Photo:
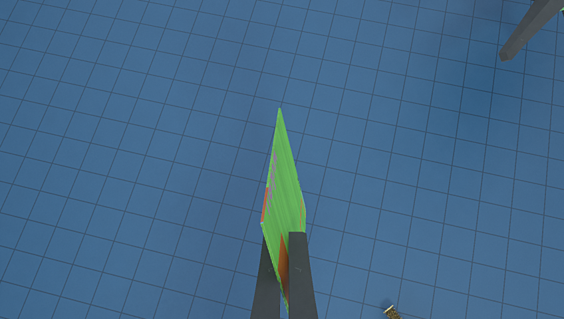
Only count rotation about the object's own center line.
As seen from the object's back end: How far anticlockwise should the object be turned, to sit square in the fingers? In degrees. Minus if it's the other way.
-13
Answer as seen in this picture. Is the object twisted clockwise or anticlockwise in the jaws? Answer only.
anticlockwise
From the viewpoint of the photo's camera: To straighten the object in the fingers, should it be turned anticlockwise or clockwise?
clockwise
